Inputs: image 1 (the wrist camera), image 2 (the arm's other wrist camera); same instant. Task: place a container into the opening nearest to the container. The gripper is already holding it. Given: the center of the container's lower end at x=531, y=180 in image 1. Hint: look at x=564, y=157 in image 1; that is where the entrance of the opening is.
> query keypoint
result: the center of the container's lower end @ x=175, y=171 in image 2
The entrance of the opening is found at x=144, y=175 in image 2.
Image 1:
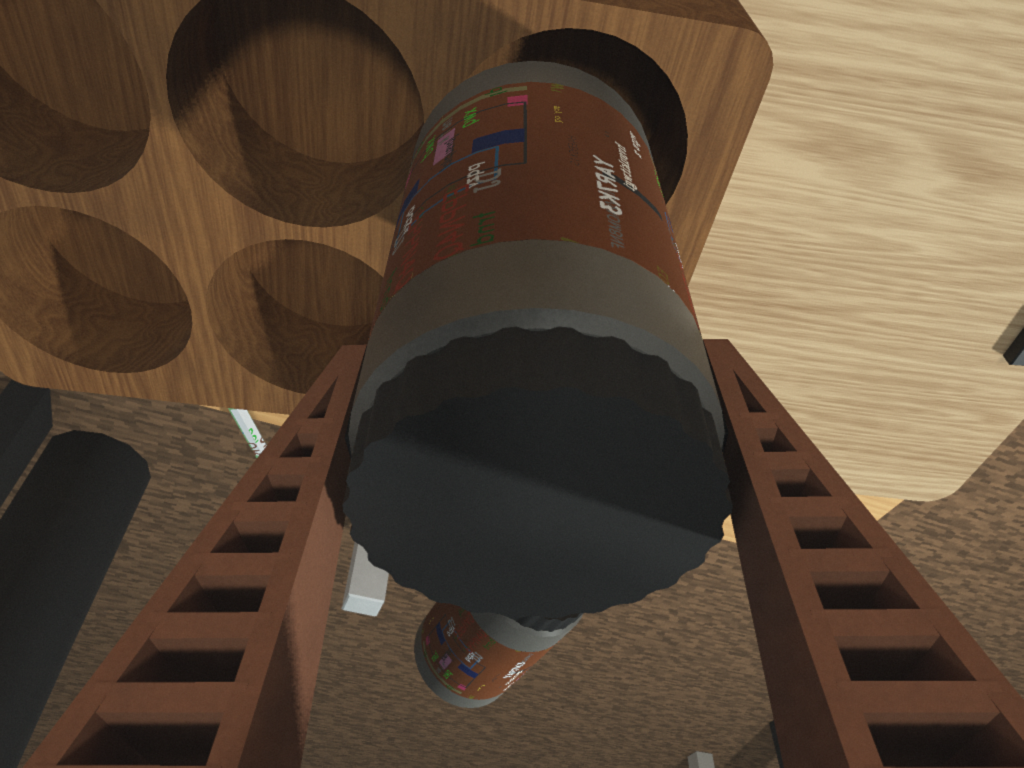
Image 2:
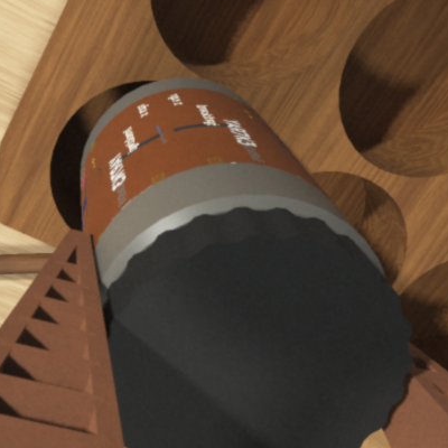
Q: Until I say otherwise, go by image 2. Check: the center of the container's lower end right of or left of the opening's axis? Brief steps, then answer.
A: Leading end at x=175, y=171, opening at x=144, y=175
Gap along the axis ≈ 2.4 mm
Pushed straight in, it lands at x=174, y=168
Its miss has a component of 30.4 px right
Scale that way ≈ 3.04 px/mm
Offset = 30.4 / 3.04 = 10.0 mm
So: Right
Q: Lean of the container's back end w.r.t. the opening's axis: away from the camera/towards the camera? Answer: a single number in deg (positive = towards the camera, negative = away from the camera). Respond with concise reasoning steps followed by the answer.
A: Leading end at x=175, y=171
50 mm back along its center line: x=201, y=238
If it were straight, that would be at x=201, y=238
The difference has a component of 0.0 px away from the camera
At about 3.34 px/mm, that's 0.0 / 3.34 = 0.0 mm
Its back end leans asin(0.0 / 50) = 0° that way
So: 0
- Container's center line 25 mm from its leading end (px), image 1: x=532, y=231
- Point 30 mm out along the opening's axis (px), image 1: x=569, y=217
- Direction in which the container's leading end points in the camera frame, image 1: [0.01, -0.69, 0.72]
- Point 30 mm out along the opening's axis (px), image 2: x=154, y=212
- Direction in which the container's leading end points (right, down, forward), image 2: [0.00, -0.43, 0.90]
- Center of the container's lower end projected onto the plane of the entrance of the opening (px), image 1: x=531, y=175
